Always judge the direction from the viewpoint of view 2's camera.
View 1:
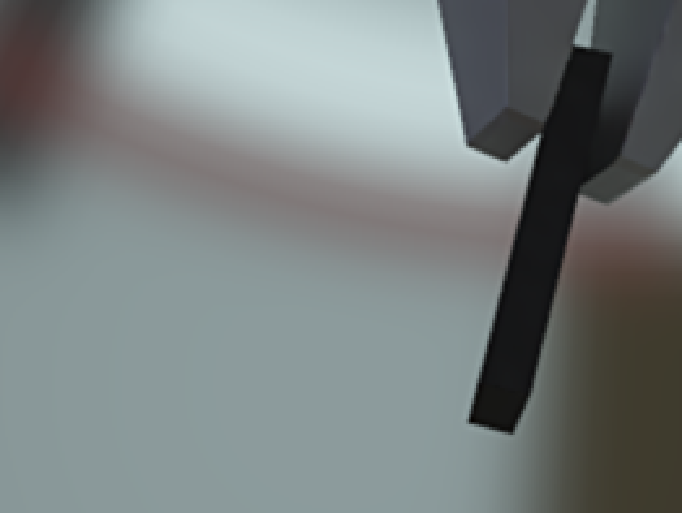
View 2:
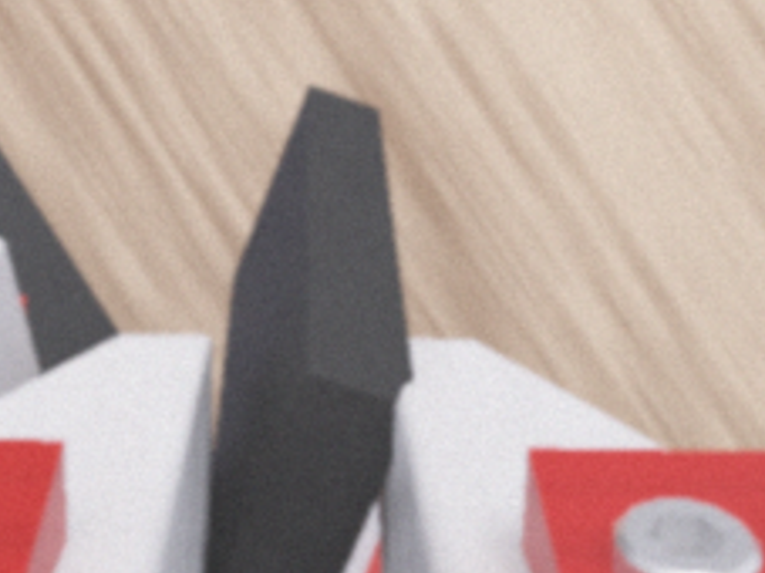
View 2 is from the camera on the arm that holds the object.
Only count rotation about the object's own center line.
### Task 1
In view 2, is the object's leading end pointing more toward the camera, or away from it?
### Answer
away
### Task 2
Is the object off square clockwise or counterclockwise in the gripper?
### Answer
clockwise
